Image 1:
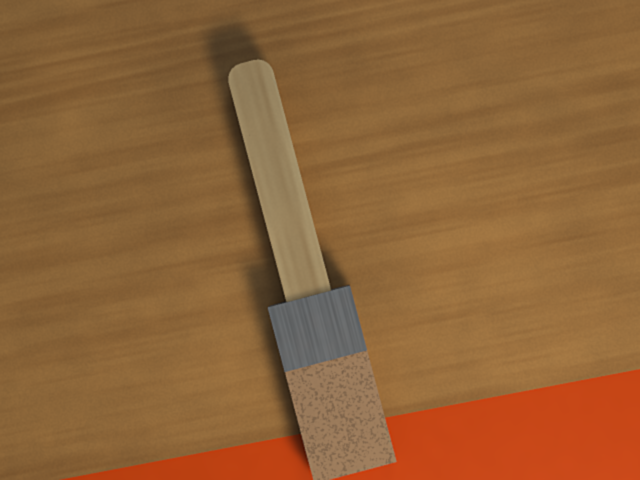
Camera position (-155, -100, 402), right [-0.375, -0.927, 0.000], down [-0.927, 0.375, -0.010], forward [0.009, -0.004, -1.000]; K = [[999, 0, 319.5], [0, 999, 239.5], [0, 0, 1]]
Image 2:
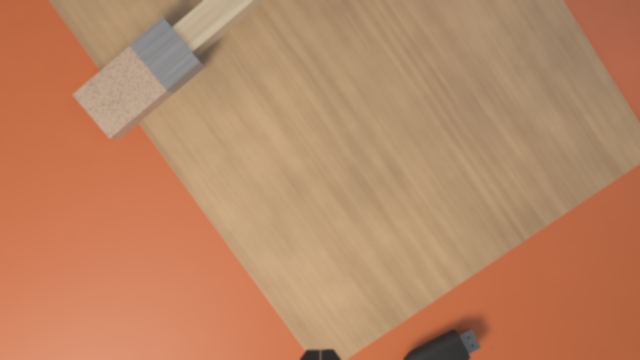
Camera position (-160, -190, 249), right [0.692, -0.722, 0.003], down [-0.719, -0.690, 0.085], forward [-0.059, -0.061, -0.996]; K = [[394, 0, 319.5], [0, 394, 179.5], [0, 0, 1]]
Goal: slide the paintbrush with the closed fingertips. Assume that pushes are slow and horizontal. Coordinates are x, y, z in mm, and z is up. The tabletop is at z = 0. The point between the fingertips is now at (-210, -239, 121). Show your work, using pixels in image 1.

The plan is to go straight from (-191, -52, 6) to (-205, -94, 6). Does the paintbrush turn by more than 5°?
Center of mass: (308, 292)
Path: (241, 378) to (353, 372)
Looking along the push, its line passes 33 mm right of the center of mass.
Pushing on the right turns it counterclockwise.
Answer: Yes.
